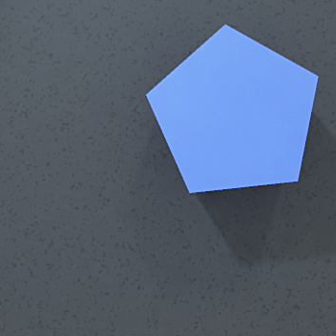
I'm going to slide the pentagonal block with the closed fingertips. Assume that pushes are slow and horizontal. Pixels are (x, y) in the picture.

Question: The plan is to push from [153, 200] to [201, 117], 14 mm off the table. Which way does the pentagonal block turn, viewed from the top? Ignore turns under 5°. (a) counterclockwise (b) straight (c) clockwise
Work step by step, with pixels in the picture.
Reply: In the picture, it goes mostly up.
The center of mass is at [233, 120].
The push's line passes left of the center of mass.
Pushing up, left of the center of mass, turns it clockwise.
Answer: c
